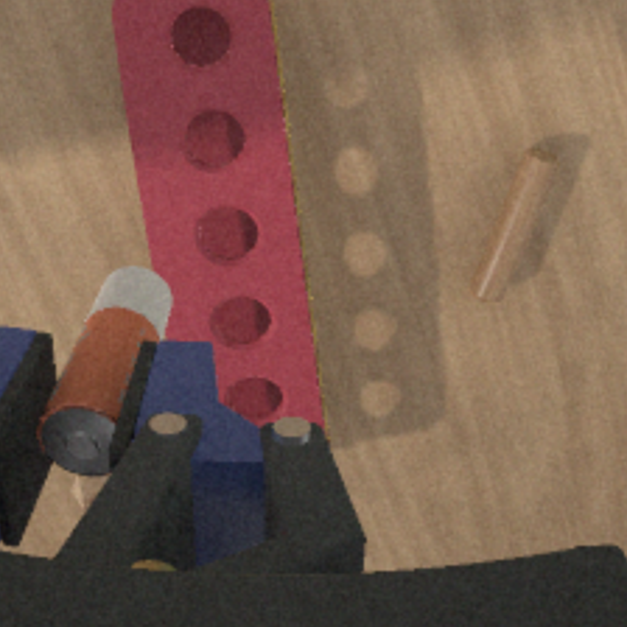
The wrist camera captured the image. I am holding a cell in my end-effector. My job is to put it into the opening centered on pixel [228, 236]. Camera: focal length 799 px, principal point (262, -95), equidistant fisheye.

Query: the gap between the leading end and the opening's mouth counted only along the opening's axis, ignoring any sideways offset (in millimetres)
73
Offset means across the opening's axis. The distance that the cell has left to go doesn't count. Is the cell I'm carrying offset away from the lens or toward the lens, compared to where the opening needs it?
It's offset toward the lens.
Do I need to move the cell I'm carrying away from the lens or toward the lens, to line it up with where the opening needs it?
I need to move it away from the lens.
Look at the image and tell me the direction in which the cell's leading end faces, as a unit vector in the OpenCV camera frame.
[0.01, 0.01, 1.00]
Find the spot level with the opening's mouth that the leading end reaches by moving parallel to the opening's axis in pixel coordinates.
(178, 183)
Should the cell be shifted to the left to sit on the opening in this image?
No
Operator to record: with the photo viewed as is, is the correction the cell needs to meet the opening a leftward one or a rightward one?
Rightward
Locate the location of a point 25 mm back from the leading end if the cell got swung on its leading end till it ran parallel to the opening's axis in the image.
(113, 358)
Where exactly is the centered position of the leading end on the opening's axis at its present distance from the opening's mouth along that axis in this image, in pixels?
(209, 366)
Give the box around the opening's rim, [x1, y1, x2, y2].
[199, 209, 258, 262]
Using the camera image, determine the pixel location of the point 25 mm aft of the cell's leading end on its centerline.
(113, 359)
